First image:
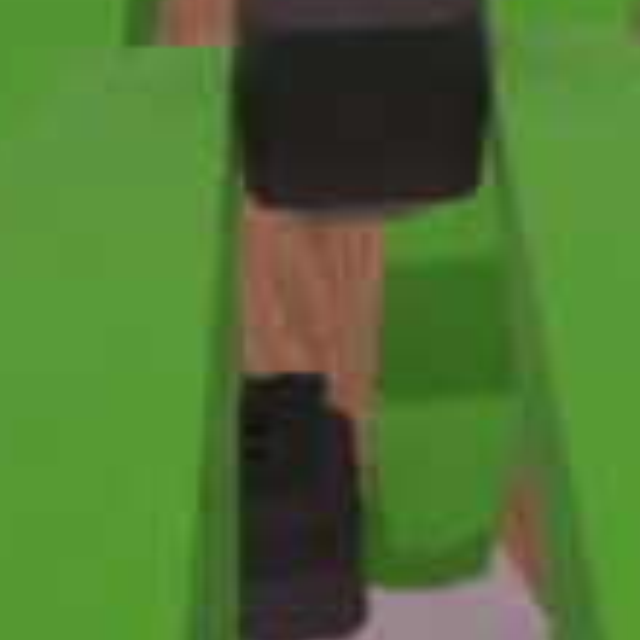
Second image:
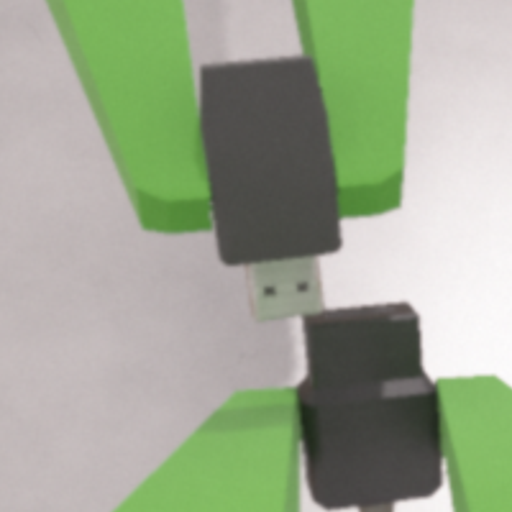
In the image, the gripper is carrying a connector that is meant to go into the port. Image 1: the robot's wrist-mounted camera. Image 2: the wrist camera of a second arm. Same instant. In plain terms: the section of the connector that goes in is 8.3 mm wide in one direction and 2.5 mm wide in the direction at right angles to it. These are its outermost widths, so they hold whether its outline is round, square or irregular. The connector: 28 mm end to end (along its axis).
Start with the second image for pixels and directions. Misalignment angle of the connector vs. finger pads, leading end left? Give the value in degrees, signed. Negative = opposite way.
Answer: -2
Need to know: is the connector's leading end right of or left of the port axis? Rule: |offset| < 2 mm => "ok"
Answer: Left
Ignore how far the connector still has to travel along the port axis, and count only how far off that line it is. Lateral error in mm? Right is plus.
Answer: -8.3 mm
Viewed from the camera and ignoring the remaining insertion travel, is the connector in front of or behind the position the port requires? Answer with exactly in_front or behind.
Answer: in_front
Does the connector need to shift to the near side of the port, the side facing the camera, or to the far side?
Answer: far
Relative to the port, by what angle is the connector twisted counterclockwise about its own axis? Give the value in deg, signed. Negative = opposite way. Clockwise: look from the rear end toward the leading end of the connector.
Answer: 0
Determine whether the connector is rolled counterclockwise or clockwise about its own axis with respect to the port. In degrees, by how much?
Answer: 0°
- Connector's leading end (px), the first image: [362, 204]
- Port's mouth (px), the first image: [210, 440]
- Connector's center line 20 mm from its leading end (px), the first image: [362, 45]
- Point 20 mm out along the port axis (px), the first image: [184, 302]
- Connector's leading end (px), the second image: [288, 315]
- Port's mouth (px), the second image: [360, 312]
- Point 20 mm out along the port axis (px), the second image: [346, 147]
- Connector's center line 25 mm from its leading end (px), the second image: [259, 88]
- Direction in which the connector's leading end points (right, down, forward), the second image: [0.07, 0.94, 0.34]
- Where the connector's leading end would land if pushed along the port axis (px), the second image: [291, 345]
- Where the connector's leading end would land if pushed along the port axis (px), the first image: [363, 229]
